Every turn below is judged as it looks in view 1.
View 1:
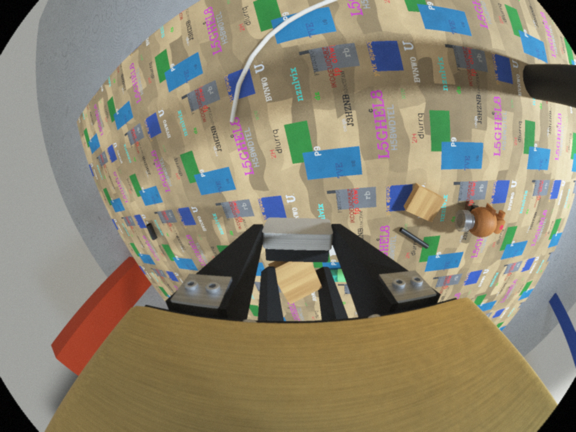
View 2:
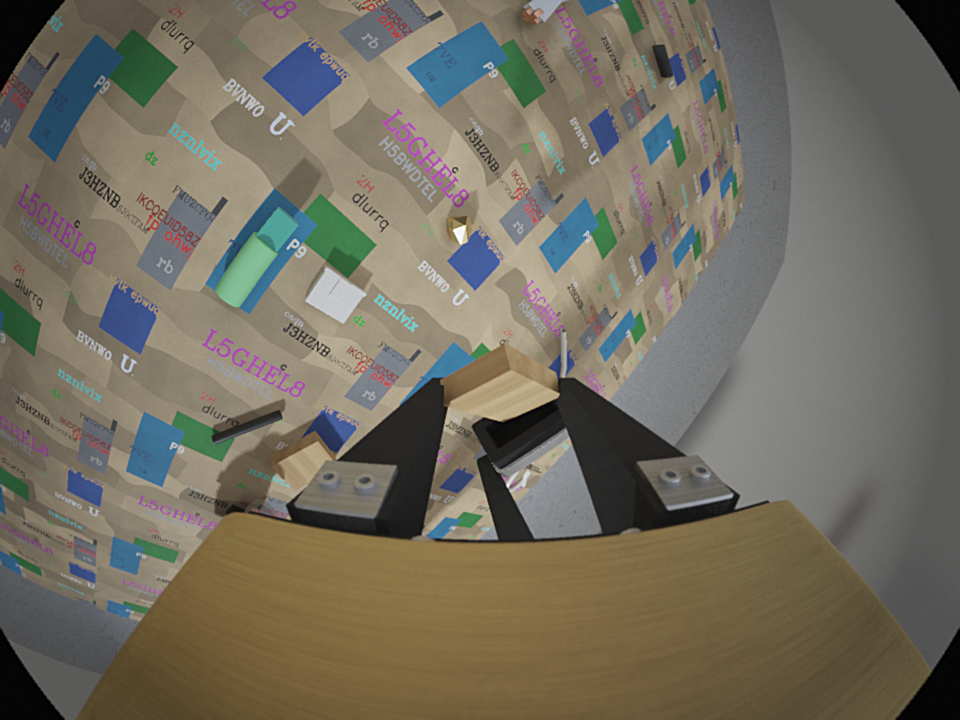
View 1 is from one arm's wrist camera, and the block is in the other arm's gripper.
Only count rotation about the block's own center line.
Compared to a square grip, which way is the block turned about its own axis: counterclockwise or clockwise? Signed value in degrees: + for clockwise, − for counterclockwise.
14

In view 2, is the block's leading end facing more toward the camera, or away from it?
Away

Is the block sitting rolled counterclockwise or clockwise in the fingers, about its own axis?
Clockwise
